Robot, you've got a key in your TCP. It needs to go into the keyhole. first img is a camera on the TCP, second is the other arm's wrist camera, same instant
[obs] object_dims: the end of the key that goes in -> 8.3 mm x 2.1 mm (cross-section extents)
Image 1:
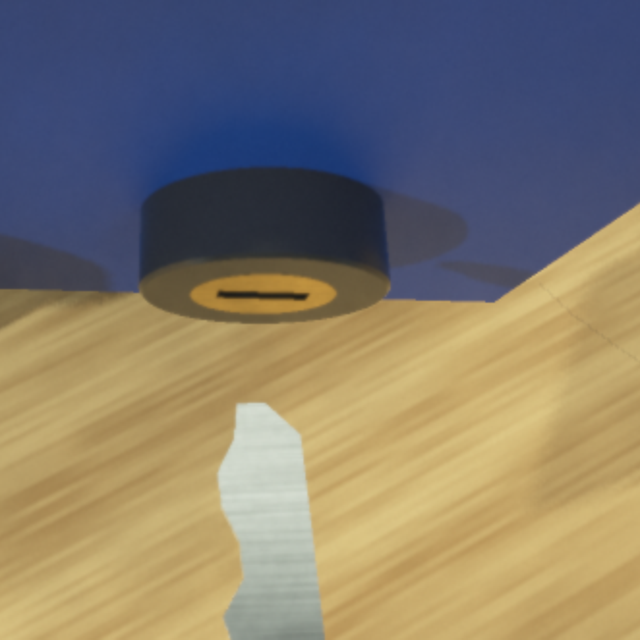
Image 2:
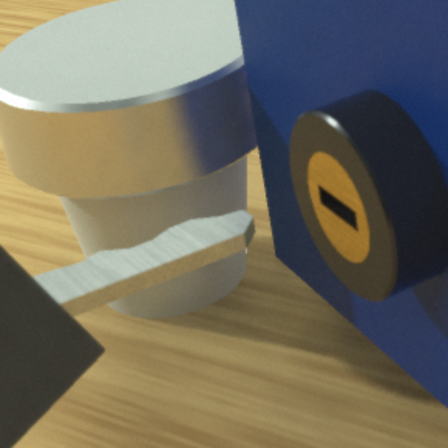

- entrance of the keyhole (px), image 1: x=262, y=295
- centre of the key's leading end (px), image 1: x=249, y=405
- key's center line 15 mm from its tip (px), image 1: x=267, y=583
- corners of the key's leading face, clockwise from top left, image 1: x=237, y=403, x=264, y=402, x=262, y=407, x=235, y=408
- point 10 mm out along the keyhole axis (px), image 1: x=265, y=397
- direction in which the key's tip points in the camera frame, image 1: [-0.04, -0.89, 0.45]
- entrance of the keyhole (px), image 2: x=338, y=207
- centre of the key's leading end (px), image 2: x=249, y=220
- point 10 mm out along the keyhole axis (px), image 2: x=266, y=236
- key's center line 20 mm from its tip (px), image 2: x=94, y=279
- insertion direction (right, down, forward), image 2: [0.85, -0.30, 0.43]
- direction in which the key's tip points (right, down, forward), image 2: [0.82, -0.26, 0.50]
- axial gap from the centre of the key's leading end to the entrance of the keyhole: 11 mm
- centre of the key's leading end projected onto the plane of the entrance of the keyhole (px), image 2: x=328, y=188
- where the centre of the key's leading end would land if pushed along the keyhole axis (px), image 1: x=247, y=289
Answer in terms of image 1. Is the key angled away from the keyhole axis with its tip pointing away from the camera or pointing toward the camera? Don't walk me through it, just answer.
away
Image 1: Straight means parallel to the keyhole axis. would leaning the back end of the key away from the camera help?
yes
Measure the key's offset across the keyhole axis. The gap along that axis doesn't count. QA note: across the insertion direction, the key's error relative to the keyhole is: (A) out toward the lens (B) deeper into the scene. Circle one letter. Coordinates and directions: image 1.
A
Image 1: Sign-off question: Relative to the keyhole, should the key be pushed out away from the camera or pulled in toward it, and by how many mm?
Out away from the camera, 2 mm
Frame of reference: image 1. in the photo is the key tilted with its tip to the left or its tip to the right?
left
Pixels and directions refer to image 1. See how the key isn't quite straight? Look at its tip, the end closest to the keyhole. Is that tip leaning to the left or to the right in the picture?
Left
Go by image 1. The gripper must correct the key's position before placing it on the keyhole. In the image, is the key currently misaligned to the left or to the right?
To the left
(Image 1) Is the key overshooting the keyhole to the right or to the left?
left
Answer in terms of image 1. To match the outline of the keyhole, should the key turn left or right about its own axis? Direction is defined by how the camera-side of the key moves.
right
